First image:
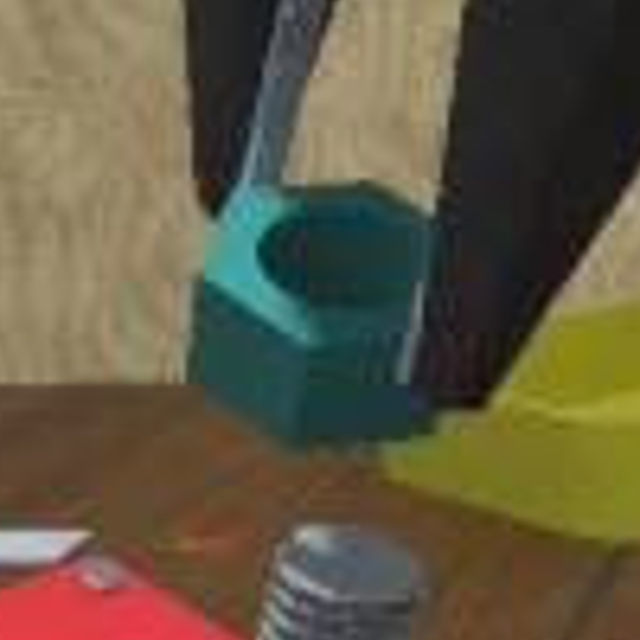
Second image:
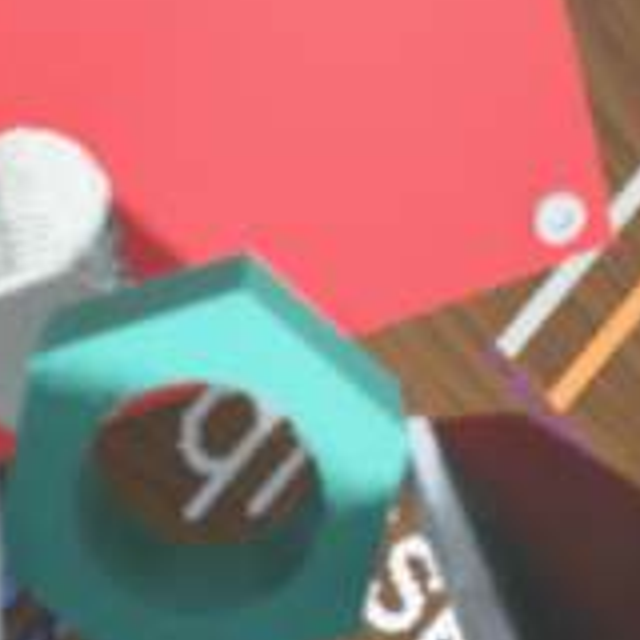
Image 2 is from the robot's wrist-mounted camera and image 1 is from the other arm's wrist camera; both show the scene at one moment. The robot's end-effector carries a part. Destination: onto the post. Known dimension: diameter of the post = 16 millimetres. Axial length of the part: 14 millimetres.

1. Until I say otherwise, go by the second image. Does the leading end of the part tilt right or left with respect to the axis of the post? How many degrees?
8° right
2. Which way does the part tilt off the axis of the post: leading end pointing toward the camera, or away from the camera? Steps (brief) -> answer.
If it were straight, the part would be seen about 29° from end-on
It's seen about 18° from end-on
Its tail end leans 29 - 18 = 11° toward the camera, so its leading end points away from the camera
Final answer: away
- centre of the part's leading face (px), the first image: (325,365)
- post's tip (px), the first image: (351,560)
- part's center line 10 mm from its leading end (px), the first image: (336,288)
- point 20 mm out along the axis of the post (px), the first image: (390,386)
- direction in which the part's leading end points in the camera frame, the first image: [-0.16, 0.77, 0.62]
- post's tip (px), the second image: (51,357)
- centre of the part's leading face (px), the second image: (205,439)
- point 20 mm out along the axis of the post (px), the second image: (67,475)
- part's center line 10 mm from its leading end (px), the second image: (200,483)
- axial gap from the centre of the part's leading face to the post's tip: 17.1 mm
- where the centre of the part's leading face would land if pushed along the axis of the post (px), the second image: (177,342)
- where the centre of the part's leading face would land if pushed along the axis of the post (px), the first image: (295,511)
